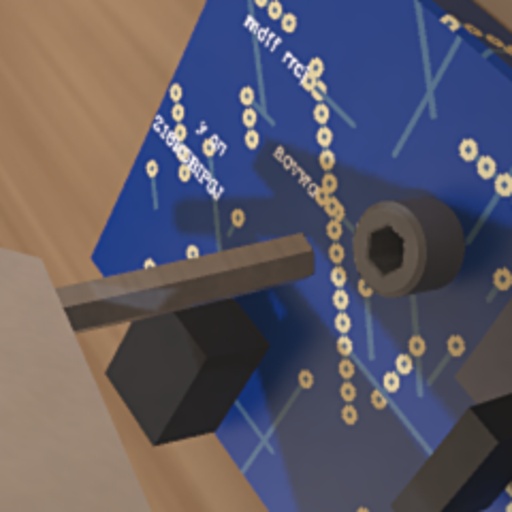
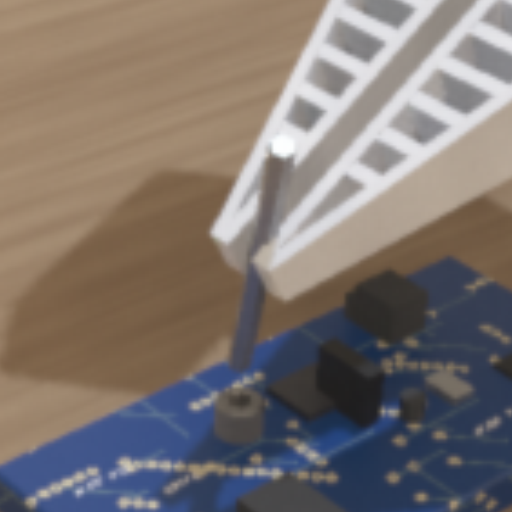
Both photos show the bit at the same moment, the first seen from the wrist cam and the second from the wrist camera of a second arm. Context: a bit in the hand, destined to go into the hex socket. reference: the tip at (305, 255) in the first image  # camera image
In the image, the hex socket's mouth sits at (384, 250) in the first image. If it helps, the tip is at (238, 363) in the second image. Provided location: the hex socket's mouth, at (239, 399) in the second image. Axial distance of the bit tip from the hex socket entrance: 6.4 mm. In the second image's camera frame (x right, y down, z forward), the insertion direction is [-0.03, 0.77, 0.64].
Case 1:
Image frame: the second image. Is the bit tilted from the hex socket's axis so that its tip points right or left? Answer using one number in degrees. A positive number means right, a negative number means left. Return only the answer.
-5
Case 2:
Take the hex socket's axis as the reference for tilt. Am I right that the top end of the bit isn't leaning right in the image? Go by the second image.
No
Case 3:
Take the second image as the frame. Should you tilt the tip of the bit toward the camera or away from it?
toward
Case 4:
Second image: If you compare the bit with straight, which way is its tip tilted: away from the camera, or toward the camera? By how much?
Away from the camera, 21 degrees
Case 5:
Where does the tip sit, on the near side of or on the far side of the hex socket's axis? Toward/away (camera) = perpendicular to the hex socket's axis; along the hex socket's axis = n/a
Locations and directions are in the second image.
Near side
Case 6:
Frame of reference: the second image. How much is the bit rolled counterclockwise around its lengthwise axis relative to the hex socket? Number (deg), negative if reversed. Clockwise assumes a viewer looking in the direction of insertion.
-1
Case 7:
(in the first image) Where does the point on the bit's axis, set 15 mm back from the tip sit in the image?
(83, 307)
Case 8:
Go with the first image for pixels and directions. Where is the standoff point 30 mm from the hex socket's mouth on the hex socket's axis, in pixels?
(0, 300)
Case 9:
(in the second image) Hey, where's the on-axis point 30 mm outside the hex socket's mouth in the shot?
(249, 190)
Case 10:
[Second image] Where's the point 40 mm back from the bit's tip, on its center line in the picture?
(282, 150)
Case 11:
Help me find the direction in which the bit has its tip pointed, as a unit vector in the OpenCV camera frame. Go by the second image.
[-0.10, 0.48, 0.87]
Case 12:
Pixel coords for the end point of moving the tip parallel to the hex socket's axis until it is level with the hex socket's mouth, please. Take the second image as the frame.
(236, 405)
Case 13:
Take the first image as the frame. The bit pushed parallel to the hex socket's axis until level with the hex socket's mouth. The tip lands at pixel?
(369, 247)
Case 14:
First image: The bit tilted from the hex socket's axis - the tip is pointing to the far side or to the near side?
Near side
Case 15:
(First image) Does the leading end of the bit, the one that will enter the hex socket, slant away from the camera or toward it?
toward
